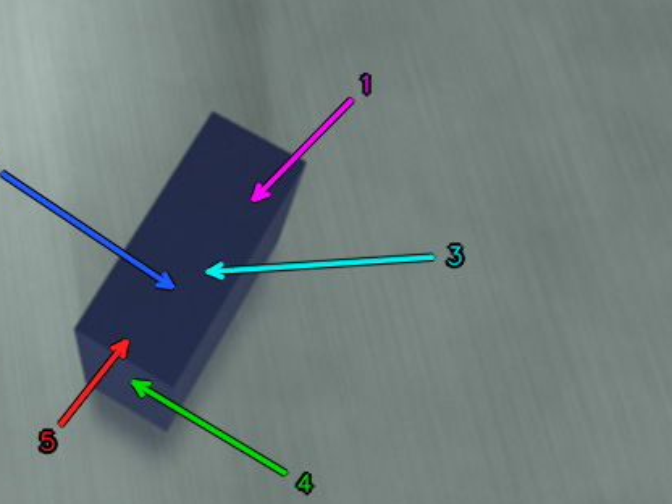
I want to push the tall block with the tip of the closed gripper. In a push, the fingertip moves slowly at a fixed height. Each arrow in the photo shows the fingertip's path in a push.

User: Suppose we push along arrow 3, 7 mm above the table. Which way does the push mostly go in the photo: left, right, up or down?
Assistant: left

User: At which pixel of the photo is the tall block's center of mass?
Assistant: [188, 280]

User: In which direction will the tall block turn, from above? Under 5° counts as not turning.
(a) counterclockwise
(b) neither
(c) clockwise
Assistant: a
